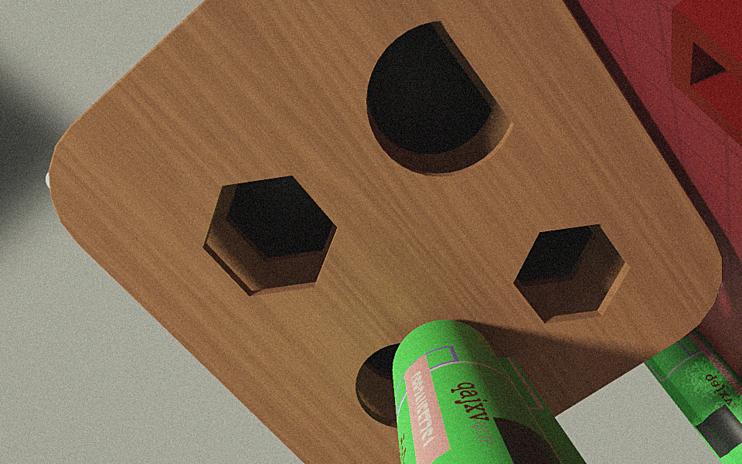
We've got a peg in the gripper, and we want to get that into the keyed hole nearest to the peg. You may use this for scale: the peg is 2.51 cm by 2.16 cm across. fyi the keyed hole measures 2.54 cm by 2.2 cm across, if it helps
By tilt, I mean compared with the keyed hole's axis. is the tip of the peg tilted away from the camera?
yes

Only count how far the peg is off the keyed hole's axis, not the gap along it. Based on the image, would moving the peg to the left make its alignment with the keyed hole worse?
No

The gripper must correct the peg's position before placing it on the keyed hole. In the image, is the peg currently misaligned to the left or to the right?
To the right

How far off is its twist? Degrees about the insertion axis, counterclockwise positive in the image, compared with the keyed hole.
-39

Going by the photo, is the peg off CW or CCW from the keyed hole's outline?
It's off 39° CW.

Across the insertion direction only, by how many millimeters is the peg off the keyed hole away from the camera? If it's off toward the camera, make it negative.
-5.8 mm

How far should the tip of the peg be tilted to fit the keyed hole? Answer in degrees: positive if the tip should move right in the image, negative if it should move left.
+2°

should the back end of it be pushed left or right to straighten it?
left
